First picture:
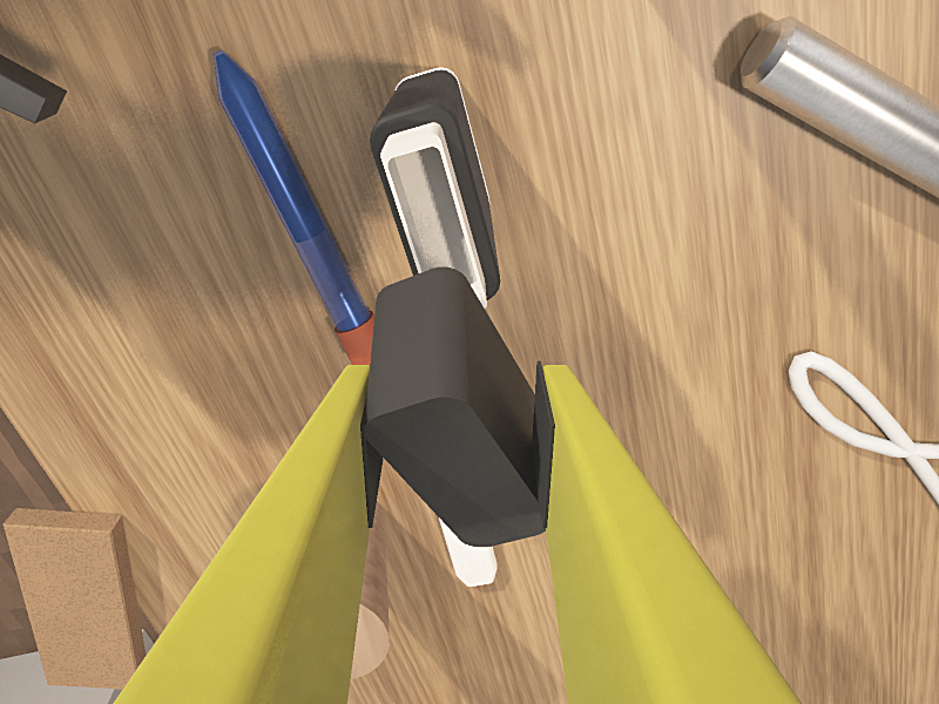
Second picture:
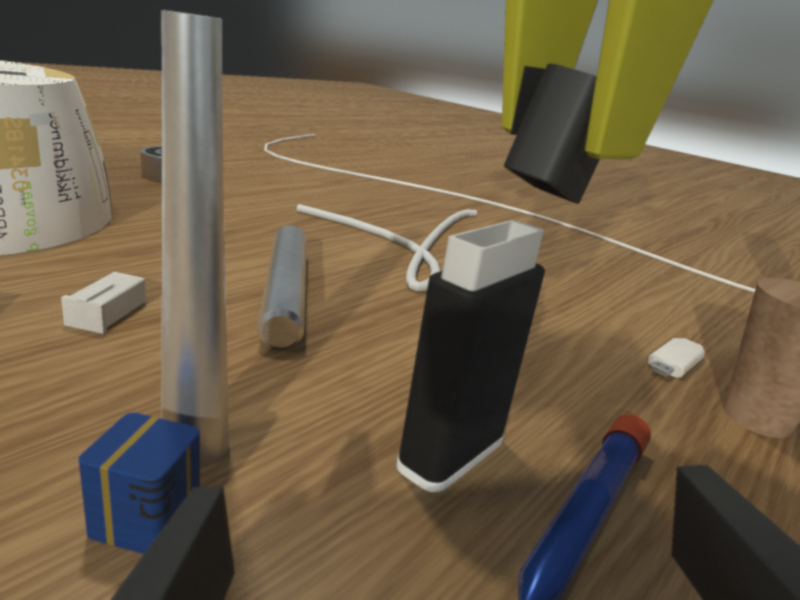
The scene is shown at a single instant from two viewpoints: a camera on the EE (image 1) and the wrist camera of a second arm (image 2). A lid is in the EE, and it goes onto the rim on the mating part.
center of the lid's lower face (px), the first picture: (461, 352)
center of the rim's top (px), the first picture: (436, 233)
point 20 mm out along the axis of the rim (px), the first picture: (432, 276)
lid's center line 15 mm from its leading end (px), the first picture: (463, 422)
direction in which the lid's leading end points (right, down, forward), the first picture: [-0.02, -0.72, 0.69]
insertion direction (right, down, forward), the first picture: [0.00, -0.47, 0.88]
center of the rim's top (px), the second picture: (499, 233)
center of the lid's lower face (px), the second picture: (543, 186)
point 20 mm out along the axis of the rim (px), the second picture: (515, 154)
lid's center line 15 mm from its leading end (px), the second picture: (567, 133)
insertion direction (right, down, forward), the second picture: [-0.14, 0.90, 0.41]
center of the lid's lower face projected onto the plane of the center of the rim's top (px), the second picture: (534, 224)
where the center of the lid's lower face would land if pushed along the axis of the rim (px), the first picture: (461, 326)

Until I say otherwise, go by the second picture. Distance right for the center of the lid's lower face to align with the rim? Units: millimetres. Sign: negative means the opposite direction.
-8.6

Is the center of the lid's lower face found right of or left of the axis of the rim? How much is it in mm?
8.6 mm right

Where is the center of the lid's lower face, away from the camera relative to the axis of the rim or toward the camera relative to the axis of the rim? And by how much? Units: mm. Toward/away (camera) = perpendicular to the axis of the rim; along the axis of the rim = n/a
15.8 mm away

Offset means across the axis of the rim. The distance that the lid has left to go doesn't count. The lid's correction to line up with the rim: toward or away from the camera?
Toward

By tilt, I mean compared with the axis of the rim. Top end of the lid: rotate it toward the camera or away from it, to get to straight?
Toward

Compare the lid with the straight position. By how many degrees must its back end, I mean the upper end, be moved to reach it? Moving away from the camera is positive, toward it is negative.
-14°

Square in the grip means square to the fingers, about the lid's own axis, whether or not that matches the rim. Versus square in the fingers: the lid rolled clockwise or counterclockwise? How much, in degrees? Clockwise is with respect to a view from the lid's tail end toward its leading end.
25° counterclockwise

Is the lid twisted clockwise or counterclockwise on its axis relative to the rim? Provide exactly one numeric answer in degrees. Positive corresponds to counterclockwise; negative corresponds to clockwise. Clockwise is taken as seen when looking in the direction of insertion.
9

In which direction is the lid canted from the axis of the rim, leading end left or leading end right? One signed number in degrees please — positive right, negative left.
-11
